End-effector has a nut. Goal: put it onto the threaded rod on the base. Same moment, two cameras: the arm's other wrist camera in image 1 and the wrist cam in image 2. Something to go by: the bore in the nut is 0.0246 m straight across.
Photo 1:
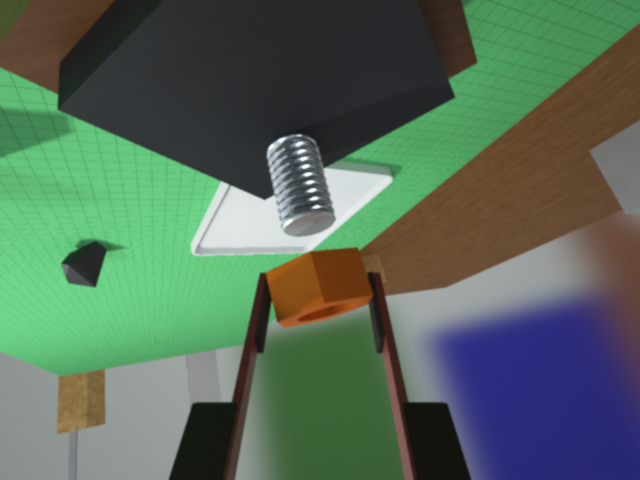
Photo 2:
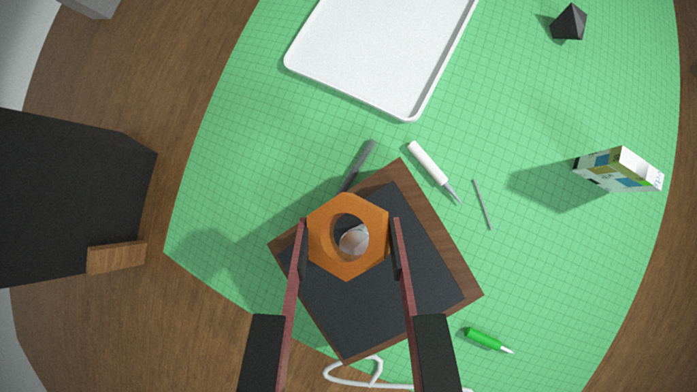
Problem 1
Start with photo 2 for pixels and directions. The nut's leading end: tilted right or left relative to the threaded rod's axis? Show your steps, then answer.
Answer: Leading end at (354, 233)
20 mm back along its center line: (344, 237)
If it were straight, that would be at (346, 238)
The difference has a component of 2.0 px left
At about 2.0 px/mm, that's 2.0 / 2.0 = 1.0 mm
Its rear end leans asin(1.0 / 20) = 3° that way, so its leading end points right
Answer: Right
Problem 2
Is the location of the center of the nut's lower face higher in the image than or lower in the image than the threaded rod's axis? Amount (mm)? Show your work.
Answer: Leading end at (354, 233), threaded rod at (356, 248)
Gap along the axis ≈ 14.5 mm
Pushed straight on, it lands at (359, 230)
Its miss has a component of 17.6 px up in the image
Scale that way ≈ 1.64 px/mm
Offset = 17.6 / 1.64 = 10.7 mm
Answer: 10.7 mm higher
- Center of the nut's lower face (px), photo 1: (313, 266)
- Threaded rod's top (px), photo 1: (309, 226)
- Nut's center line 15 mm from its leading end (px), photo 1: (322, 300)
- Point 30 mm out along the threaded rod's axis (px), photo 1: (325, 295)
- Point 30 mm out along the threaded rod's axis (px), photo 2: (345, 257)
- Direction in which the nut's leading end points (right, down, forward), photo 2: [0.26, 0.03, 0.96]
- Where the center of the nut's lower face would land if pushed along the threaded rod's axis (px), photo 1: (306, 236)
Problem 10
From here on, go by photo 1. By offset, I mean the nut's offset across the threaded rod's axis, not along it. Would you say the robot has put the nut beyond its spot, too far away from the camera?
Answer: Yes
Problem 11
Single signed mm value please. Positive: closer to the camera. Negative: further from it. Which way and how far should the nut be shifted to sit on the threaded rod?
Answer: 10.6
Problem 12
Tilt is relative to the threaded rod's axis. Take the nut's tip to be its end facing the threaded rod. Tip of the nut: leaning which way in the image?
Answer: Left
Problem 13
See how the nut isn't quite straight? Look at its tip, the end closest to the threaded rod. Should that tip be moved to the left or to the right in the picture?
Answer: Right
